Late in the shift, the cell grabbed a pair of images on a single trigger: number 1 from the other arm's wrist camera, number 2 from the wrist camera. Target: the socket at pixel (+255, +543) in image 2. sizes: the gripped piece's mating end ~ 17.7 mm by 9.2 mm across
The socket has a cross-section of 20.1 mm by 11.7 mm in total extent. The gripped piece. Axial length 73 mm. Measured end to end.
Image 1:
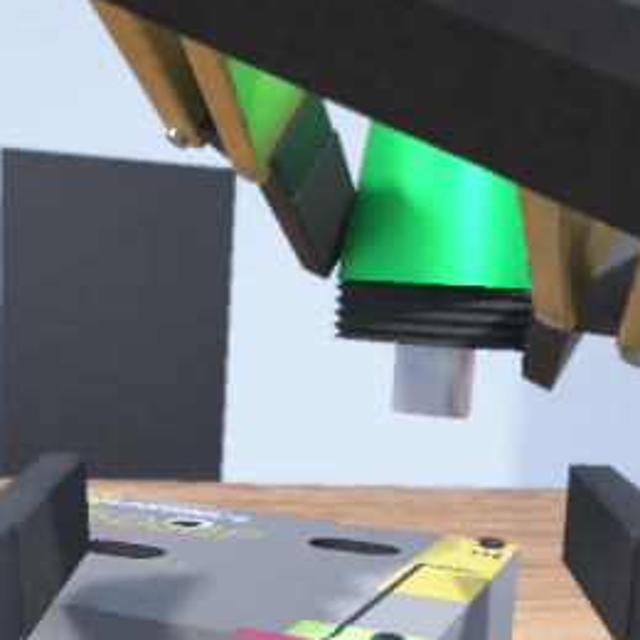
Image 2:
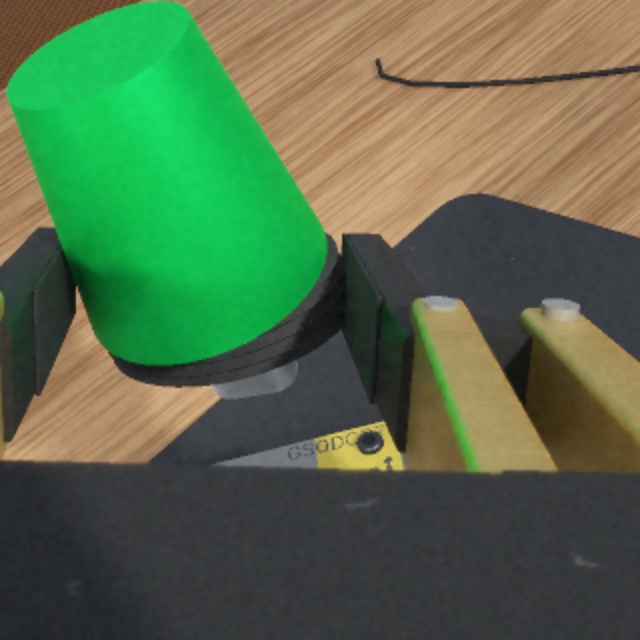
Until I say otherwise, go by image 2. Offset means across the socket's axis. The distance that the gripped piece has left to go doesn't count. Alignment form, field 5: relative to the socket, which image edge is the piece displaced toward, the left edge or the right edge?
Right edge
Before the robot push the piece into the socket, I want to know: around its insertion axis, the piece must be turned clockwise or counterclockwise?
Counterclockwise
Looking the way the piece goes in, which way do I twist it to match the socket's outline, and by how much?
Counterclockwise, 8°
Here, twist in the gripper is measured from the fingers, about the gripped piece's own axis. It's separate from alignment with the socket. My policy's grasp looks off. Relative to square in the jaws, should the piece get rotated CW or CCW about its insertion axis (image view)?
CCW
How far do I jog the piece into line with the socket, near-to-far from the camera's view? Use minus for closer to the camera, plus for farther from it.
-11 mm
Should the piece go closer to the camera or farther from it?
Closer
